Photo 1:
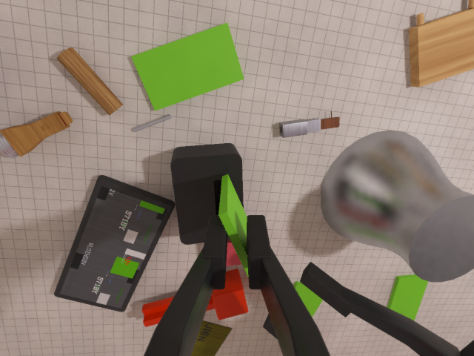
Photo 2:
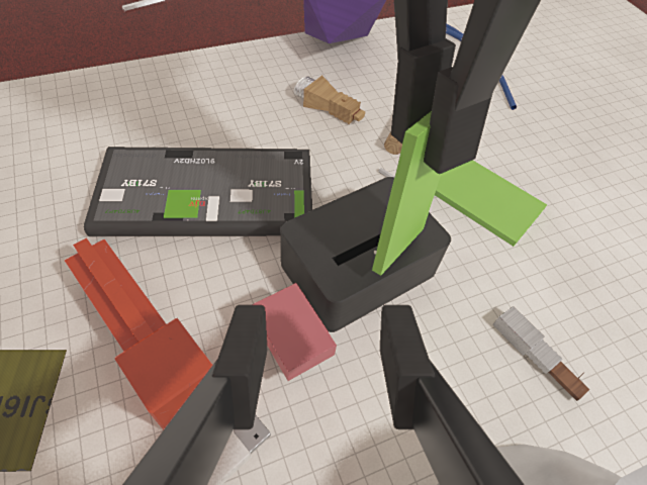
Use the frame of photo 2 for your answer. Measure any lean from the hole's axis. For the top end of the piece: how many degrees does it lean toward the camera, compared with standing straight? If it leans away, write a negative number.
-9°
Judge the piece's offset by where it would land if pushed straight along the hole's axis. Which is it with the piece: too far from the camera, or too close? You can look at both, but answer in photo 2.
Too close to the camera, 3 mm.
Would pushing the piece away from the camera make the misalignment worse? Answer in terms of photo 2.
No
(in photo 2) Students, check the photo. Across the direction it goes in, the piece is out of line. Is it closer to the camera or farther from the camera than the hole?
Closer
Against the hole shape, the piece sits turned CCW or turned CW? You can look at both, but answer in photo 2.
CCW
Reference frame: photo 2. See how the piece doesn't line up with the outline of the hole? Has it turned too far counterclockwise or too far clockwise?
counterclockwise
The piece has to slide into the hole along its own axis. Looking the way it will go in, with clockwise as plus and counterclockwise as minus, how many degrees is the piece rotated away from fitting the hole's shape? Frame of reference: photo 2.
-20°
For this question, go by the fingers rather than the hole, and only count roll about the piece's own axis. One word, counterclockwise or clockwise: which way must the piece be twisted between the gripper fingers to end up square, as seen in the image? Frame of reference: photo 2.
clockwise
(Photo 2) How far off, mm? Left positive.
-14 mm
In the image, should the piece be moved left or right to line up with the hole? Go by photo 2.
Left
